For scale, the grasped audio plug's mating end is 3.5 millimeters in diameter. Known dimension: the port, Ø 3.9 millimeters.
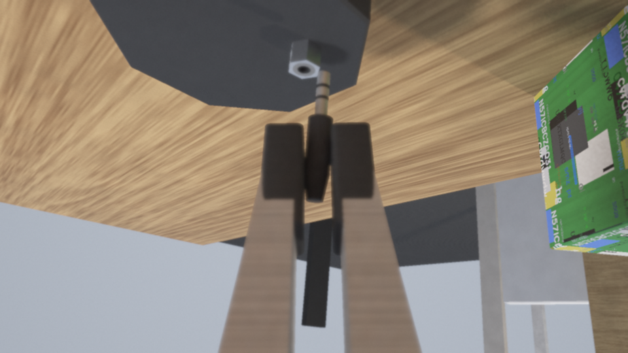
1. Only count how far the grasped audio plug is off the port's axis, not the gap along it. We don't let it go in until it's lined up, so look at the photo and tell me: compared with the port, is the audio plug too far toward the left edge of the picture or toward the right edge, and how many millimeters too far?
Toward the right edge, 6 mm
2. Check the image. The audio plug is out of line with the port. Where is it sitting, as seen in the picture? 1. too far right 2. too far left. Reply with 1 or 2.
1
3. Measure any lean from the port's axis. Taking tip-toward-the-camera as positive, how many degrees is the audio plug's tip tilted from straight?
5.2 degrees
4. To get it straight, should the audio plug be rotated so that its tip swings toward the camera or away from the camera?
Away from the camera
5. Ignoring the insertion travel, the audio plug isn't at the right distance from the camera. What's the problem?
It's too close to the camera.
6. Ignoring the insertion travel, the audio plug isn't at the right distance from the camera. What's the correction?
Move it farther from the camera.
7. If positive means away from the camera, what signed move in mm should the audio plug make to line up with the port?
+5 mm
